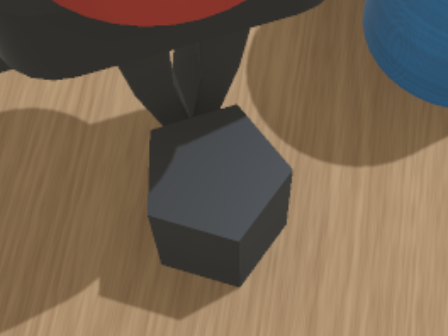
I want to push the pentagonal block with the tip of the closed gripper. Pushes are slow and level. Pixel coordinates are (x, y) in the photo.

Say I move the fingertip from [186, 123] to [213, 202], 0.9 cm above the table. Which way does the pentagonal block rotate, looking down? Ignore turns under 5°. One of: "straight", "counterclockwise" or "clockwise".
straight
